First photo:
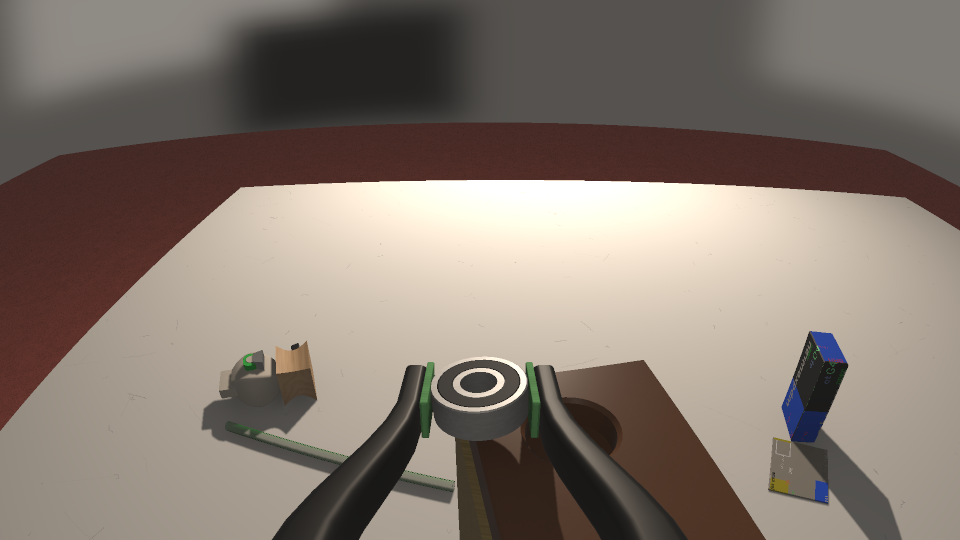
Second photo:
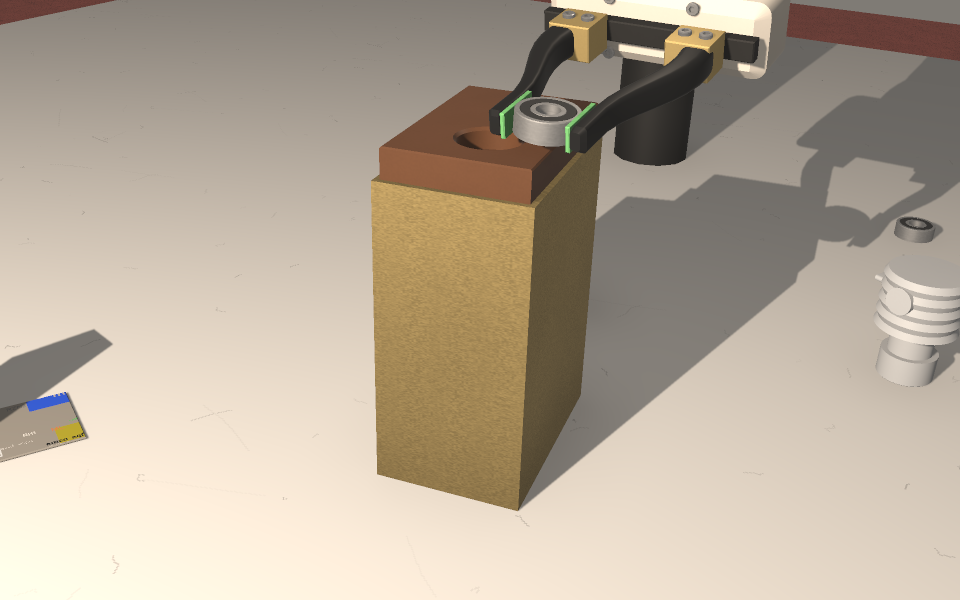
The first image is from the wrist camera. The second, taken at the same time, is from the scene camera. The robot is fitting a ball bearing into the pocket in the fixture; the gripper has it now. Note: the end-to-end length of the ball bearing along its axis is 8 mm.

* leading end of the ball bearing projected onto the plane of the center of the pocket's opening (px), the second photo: (545, 151)
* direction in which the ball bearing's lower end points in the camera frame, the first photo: [0.07, 0.92, 0.38]
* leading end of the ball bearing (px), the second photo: (546, 132)
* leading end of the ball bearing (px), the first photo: (481, 409)
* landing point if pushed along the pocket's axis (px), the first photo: (481, 429)
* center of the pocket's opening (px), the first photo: (571, 430)
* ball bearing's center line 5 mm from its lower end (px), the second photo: (547, 118)
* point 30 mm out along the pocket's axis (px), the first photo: (585, 327)
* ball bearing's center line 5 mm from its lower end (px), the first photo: (479, 392)

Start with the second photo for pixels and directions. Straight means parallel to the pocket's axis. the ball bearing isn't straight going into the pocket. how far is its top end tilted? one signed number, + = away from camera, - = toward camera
-6°

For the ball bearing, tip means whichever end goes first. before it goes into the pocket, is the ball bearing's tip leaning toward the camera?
no
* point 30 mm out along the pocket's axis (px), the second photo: (492, 51)

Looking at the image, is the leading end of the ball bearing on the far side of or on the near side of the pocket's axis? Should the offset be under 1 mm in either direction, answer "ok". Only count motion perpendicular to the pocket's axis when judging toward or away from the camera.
near side

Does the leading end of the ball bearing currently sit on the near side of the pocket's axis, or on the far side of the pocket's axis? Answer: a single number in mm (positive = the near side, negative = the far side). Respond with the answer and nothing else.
11
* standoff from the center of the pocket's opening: 7 mm
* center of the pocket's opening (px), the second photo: (489, 138)

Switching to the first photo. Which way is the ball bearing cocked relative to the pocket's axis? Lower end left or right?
right

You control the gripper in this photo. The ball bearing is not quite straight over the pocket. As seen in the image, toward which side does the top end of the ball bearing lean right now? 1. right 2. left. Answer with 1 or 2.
2

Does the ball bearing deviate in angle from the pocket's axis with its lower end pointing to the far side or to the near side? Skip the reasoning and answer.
near side

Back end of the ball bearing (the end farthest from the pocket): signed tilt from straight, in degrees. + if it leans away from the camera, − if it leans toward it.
4°
